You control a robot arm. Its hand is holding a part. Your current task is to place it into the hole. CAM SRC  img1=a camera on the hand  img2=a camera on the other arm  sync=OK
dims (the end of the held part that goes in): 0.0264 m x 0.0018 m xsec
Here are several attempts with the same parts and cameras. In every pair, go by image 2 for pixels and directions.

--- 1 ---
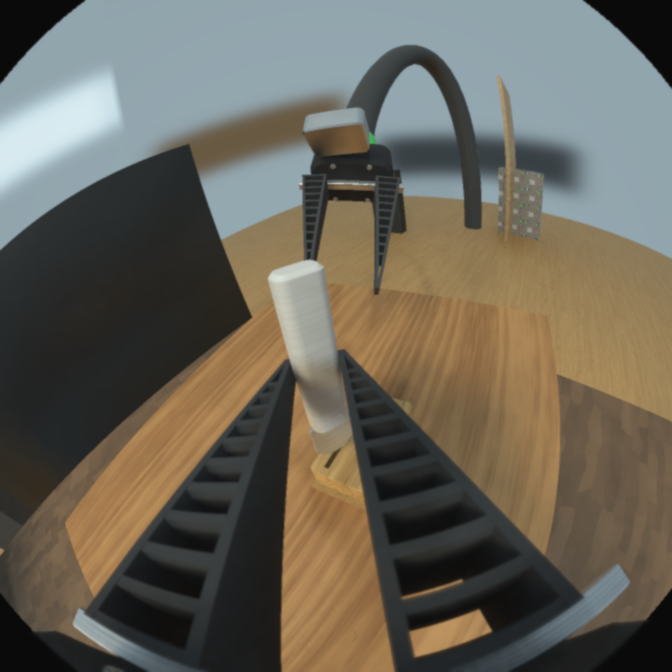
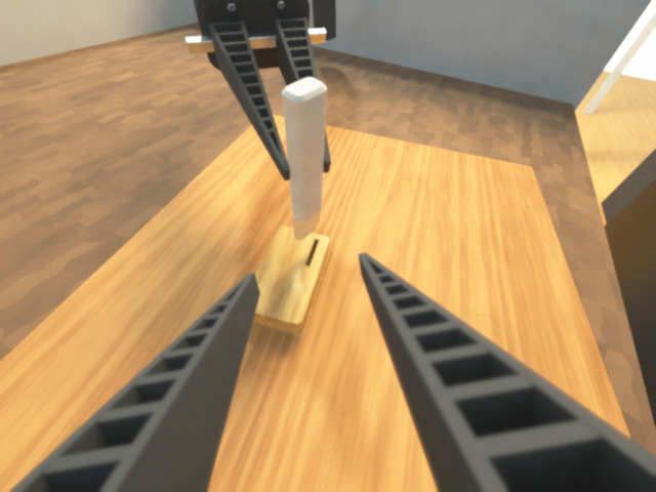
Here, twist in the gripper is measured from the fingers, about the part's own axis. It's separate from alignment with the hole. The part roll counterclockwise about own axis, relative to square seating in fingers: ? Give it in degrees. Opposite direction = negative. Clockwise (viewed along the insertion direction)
27
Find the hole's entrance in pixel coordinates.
(312, 252)

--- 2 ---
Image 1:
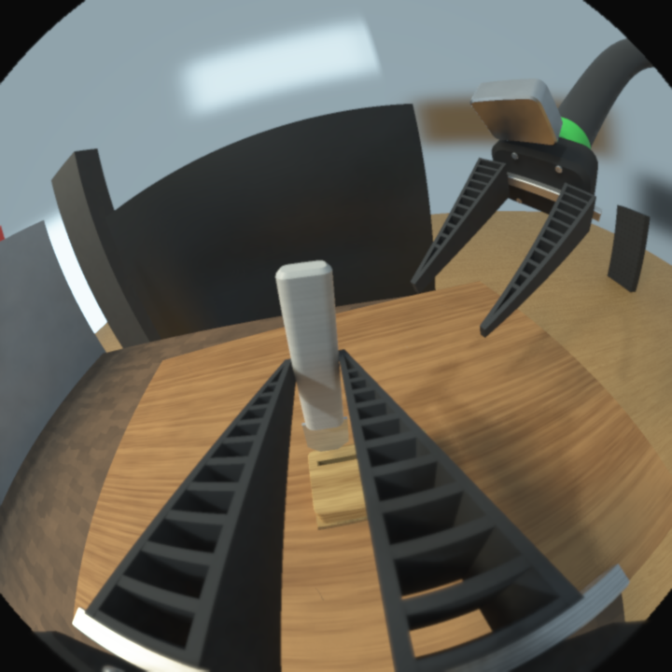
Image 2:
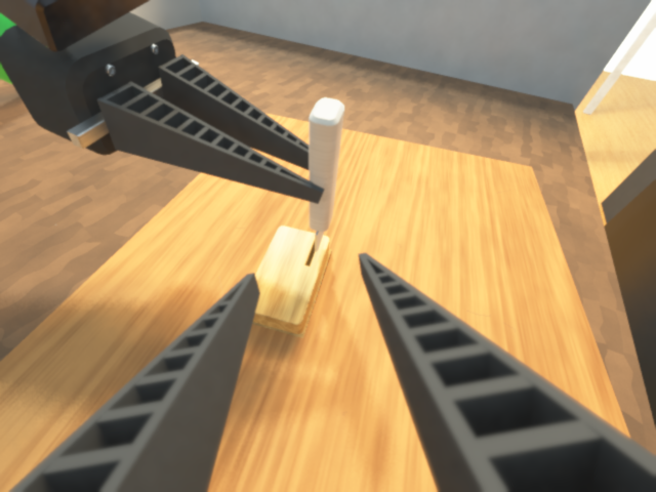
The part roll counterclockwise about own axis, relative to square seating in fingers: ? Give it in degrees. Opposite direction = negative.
3
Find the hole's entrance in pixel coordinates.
(312, 252)

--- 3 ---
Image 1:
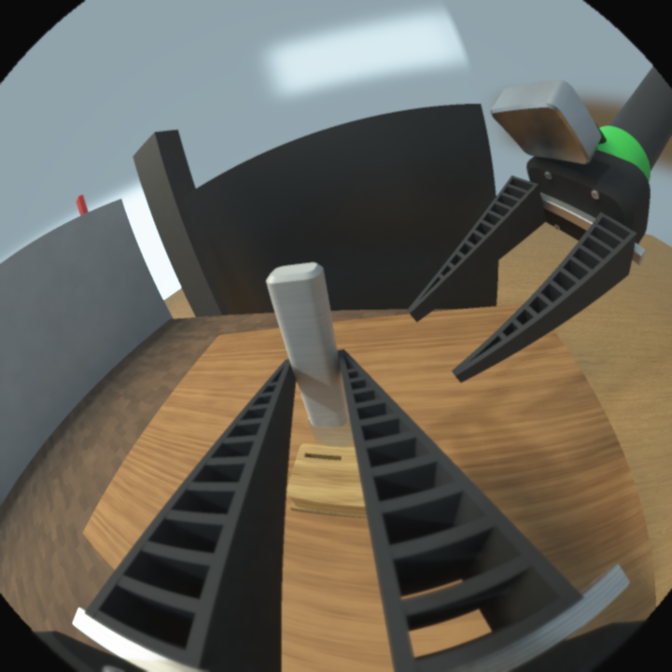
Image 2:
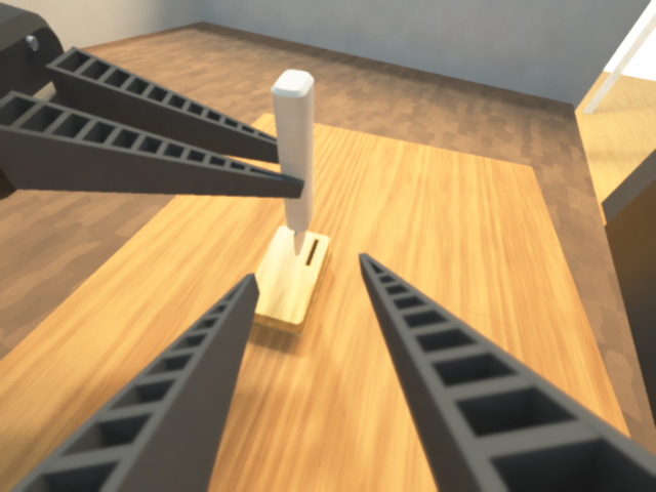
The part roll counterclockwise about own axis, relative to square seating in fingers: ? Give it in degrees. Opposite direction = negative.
-13
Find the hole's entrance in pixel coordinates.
(312, 252)

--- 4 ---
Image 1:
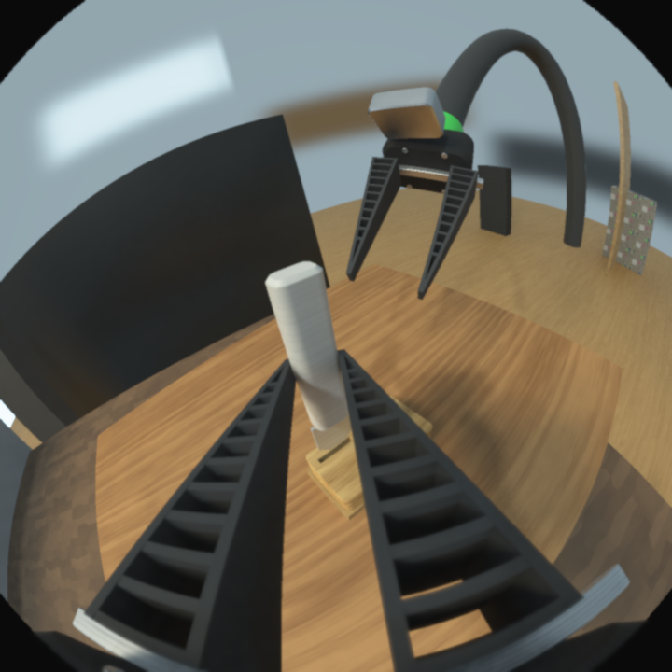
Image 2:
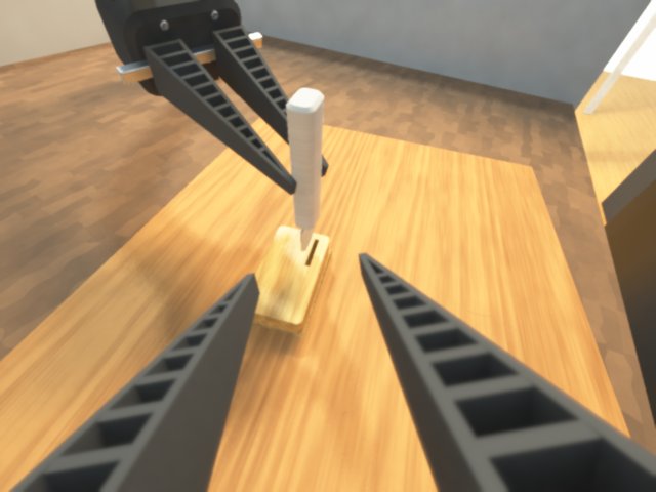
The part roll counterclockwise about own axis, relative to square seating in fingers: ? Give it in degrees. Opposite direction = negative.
29
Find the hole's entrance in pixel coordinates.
(312, 252)
